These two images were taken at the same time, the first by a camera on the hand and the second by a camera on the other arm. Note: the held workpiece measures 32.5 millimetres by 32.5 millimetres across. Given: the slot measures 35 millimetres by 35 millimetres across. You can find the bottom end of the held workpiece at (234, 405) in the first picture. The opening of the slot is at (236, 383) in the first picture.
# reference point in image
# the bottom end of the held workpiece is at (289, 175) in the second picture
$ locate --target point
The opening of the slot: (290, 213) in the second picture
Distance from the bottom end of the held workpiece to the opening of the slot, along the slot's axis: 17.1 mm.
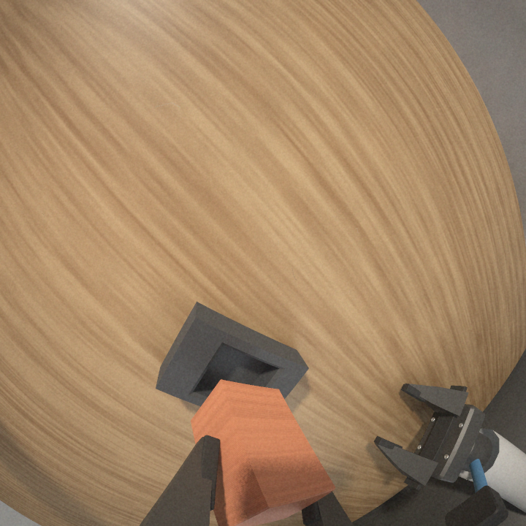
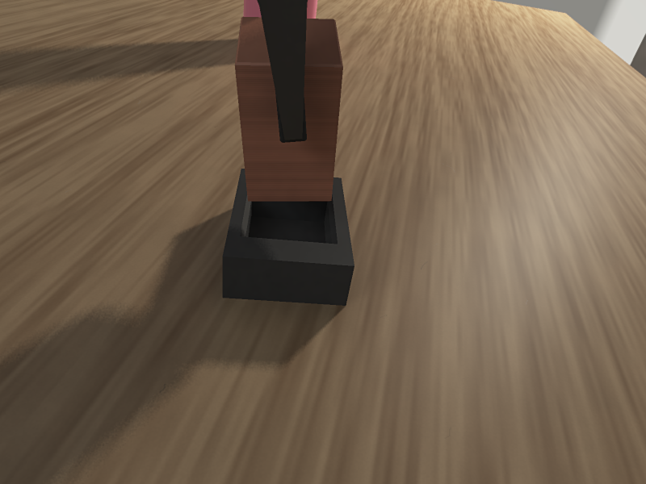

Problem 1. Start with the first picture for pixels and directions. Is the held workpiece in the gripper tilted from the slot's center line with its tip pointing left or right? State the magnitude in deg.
left, 6.7°

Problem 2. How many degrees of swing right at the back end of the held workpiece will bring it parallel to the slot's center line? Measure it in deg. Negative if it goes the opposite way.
-6.7

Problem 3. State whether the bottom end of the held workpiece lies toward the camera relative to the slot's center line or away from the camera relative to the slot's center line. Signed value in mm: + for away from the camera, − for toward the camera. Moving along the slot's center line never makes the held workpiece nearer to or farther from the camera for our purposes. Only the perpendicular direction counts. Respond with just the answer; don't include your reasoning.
-0.4

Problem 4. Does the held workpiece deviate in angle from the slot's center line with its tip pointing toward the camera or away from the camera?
toward

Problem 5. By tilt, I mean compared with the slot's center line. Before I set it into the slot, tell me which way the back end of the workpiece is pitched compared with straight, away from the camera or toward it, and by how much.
Away from the camera by 11.4°

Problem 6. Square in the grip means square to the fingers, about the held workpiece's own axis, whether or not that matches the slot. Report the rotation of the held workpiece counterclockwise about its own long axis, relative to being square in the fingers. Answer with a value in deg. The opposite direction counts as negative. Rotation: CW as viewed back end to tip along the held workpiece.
-1.4

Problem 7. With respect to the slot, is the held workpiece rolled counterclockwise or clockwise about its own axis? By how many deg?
counterclockwise, 1.9°

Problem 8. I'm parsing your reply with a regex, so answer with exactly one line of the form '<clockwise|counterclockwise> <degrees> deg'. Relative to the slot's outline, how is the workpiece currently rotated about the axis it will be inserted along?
counterclockwise 1.9 deg
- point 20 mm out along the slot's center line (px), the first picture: (242, 408)
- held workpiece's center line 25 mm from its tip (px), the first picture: (250, 448)
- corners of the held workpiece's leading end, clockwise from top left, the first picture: (220, 379), (276, 389), (244, 424), (192, 418)
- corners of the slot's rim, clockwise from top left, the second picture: (252, 189), (328, 196), (332, 240), (245, 233)
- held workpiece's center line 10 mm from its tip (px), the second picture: (289, 155)
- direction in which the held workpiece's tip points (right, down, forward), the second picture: [-0.05, 0.66, 0.75]
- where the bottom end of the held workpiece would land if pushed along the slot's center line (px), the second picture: (286, 209)
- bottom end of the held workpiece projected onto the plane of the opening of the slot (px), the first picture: (230, 383)

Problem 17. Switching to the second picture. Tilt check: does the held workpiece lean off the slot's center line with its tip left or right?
right

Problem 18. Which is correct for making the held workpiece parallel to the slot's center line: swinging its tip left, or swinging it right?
left
